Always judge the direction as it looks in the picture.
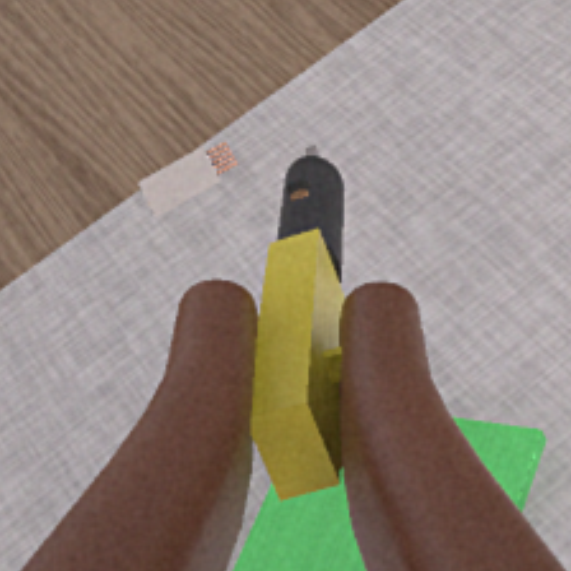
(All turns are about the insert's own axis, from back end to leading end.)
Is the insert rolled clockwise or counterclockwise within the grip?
Counterclockwise
